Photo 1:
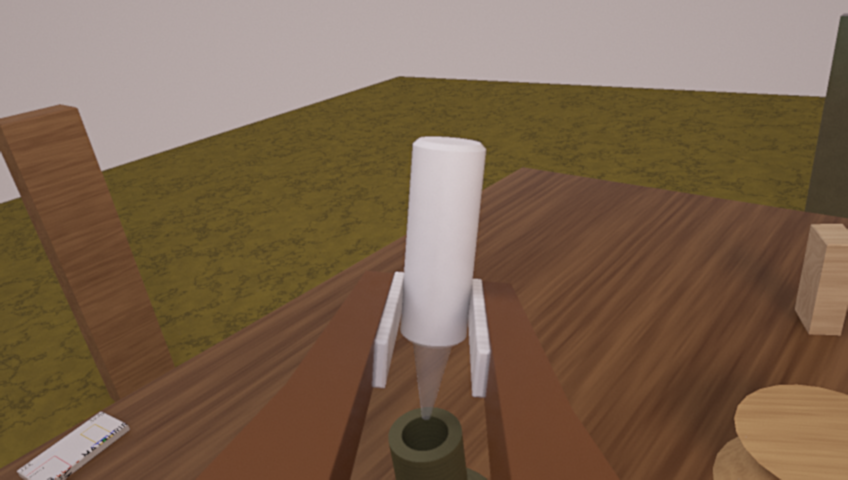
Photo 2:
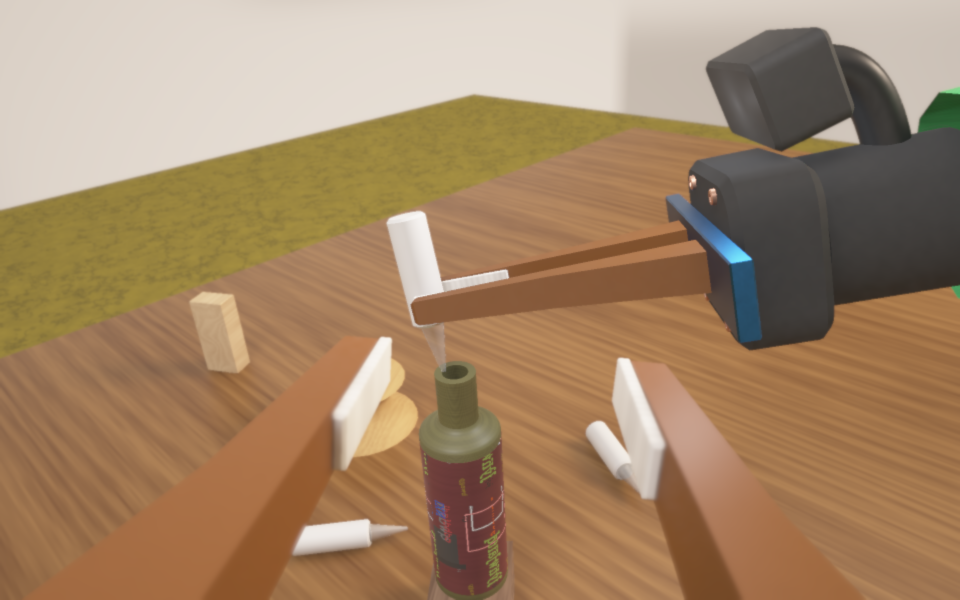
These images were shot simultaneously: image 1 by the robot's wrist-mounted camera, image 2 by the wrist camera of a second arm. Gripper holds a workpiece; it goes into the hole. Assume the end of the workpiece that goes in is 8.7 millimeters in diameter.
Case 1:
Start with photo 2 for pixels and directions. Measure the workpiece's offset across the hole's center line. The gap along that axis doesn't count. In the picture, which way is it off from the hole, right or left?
left
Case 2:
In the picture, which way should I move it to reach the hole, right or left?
right
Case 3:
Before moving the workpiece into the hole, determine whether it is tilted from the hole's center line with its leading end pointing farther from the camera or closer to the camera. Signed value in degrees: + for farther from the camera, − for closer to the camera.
-12
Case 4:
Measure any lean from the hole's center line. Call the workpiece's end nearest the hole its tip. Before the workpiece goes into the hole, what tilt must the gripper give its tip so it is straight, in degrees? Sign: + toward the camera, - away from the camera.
-12°
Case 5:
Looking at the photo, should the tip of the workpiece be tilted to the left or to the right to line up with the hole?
To the left.
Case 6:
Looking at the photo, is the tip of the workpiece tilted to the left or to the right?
To the right.
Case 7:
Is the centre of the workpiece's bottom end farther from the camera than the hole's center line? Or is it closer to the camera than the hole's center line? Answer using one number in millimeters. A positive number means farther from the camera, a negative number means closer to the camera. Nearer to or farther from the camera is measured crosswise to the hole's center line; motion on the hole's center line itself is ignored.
0.8
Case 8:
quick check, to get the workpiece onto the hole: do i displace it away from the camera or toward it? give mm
toward the camera, 0.8 mm
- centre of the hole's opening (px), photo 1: [425, 433]
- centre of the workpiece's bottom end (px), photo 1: [426, 417]
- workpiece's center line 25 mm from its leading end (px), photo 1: [435, 308]
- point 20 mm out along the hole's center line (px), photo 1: [413, 355]
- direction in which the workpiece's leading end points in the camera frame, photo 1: [-0.07, 0.96, 0.28]
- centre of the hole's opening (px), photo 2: [455, 372]
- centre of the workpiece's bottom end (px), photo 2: [443, 371]
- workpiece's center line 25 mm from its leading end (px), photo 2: [427, 307]
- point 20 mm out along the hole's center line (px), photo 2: [451, 324]
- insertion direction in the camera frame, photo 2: [0.05, 0.89, 0.46]
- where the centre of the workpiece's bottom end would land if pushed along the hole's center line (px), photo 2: [443, 371]
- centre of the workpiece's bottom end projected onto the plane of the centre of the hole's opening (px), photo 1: [426, 418]
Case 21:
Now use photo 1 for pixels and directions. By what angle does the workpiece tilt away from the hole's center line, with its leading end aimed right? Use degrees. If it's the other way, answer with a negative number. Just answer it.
-12
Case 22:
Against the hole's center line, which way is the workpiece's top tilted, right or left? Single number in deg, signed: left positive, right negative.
-12
